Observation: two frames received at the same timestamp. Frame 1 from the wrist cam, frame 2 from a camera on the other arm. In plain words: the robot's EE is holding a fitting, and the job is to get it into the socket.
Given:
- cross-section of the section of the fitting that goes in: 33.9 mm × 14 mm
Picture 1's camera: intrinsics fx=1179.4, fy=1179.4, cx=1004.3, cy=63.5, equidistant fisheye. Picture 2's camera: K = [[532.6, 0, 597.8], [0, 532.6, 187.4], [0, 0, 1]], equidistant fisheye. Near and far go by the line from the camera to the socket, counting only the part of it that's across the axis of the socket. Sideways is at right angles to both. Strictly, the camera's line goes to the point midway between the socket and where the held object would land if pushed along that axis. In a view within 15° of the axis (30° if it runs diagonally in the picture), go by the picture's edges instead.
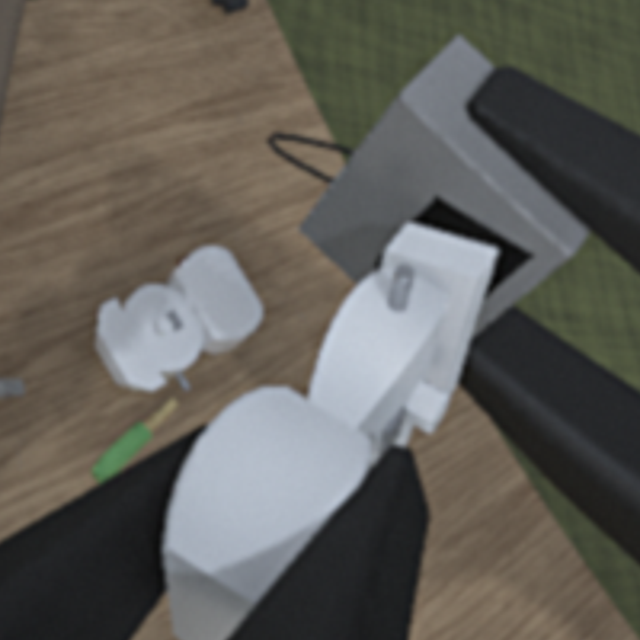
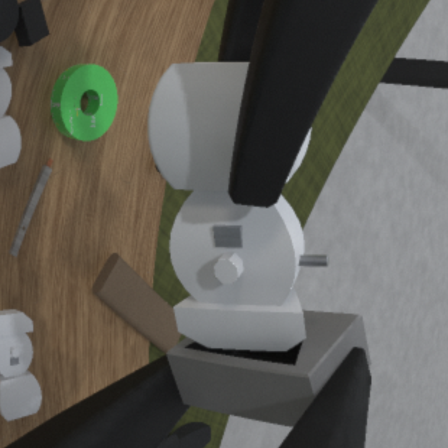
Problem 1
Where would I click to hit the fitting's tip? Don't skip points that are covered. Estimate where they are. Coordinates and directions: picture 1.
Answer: [450, 277]

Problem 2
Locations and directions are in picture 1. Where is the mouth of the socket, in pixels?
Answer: [442, 266]

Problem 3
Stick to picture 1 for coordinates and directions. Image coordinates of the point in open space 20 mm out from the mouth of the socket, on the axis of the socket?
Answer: [374, 357]

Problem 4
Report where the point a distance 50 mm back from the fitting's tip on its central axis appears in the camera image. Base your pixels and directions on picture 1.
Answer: [281, 520]

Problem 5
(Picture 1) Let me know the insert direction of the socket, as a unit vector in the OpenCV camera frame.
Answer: [0.18, -0.53, 0.83]

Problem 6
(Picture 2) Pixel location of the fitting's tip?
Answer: [250, 341]

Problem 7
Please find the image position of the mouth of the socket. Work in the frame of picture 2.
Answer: [251, 341]

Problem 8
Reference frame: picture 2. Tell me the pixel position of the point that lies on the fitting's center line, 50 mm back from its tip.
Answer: [230, 140]

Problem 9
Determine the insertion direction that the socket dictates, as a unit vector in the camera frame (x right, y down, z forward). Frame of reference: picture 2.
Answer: [0.00, 0.98, 0.22]

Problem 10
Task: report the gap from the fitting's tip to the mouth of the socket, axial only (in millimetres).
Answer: 1.3 mm

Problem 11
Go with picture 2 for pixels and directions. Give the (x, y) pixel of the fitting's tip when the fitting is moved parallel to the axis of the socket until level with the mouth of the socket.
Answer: [251, 345]

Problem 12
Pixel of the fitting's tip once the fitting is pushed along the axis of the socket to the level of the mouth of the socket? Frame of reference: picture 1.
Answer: [454, 272]

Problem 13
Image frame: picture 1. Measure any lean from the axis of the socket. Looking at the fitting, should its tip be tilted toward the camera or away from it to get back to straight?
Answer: toward

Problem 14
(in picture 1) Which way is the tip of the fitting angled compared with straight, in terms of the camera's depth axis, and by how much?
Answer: Away from the camera, 6.0°

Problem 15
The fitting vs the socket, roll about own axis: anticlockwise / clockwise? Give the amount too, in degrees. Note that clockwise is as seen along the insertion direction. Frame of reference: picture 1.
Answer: anticlockwise, 18.9°

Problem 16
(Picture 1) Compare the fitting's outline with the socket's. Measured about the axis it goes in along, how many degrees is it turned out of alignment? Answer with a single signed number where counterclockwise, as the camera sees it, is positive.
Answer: +18.9 degrees

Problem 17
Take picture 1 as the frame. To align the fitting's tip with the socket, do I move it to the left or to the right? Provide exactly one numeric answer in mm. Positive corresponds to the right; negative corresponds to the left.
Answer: -2.0

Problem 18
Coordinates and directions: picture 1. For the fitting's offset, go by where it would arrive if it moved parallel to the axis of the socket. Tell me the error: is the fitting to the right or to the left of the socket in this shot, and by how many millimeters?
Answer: To the right, 2.0 millimeters

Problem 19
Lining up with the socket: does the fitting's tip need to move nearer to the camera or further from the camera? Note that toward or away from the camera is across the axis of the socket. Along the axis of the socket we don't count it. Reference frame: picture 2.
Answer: further

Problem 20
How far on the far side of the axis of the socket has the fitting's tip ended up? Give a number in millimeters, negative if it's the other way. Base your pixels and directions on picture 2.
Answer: -2.3
